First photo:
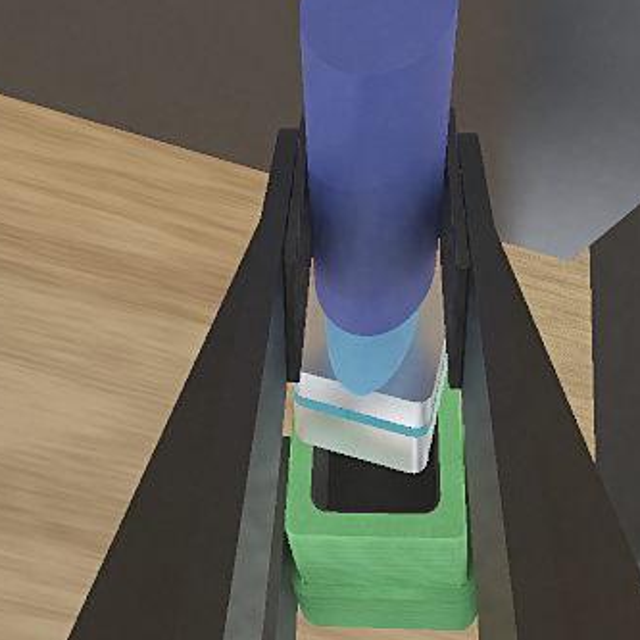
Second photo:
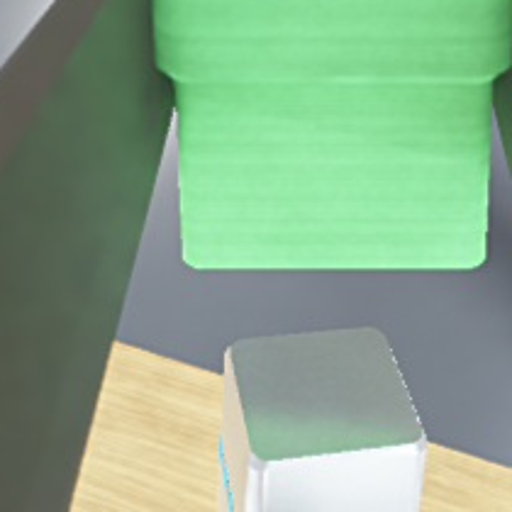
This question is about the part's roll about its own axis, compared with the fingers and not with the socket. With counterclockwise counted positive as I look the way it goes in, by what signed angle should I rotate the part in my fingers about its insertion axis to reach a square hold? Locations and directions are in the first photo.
13°
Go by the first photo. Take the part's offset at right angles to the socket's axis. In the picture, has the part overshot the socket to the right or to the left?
It has overshot to the right.
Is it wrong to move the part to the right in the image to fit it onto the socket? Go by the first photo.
Yes
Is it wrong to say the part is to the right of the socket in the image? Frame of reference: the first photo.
No
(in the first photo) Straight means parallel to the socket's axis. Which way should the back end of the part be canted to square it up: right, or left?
It should be canted left.
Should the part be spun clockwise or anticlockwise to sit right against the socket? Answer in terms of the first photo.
anticlockwise
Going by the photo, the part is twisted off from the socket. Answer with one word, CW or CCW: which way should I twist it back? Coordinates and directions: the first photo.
CCW
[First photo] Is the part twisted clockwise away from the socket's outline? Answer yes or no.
Yes
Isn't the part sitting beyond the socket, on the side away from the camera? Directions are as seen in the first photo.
No
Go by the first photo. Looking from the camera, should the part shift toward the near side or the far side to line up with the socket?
Far side
